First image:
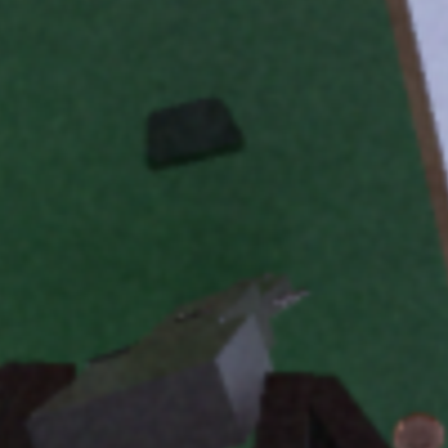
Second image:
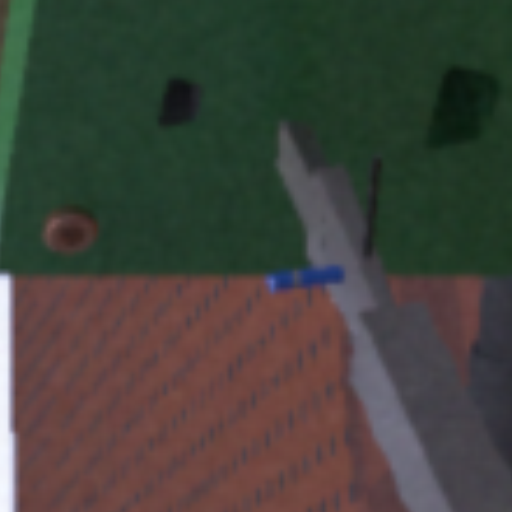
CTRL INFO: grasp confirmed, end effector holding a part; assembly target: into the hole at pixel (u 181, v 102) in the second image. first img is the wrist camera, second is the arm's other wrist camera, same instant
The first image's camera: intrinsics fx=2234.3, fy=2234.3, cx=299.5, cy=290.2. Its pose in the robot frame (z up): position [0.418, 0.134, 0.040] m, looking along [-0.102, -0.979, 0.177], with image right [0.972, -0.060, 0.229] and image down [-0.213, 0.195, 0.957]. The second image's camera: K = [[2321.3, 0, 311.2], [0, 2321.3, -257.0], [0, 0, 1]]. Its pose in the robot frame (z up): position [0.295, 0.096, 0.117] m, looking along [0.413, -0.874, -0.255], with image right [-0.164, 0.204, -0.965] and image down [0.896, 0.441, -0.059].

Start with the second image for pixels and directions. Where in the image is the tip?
(293, 141)
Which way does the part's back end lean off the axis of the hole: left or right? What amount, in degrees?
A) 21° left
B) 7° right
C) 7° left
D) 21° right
B
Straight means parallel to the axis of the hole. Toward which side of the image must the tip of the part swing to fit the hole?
Right
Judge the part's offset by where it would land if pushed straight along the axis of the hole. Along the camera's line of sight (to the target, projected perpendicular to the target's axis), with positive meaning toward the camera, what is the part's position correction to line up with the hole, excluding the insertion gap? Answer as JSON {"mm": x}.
{"mm": 5}
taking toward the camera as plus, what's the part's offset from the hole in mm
-5 mm
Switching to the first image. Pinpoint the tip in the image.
(254, 290)
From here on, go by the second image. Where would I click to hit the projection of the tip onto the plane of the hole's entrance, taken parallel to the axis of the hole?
(289, 125)
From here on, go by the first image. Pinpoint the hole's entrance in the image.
(254, 393)
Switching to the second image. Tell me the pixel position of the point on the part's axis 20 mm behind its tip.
(374, 314)
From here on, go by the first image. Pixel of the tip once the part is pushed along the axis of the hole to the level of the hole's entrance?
(254, 286)
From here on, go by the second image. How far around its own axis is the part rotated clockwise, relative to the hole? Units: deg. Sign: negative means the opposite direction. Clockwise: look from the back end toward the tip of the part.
-5
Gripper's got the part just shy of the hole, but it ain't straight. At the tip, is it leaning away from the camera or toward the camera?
Away
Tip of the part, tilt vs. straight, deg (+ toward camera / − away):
-4°
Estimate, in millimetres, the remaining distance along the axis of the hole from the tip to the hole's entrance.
2 mm
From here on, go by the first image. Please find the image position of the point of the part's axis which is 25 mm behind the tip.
(221, 329)
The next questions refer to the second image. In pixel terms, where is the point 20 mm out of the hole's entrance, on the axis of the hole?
(221, 297)
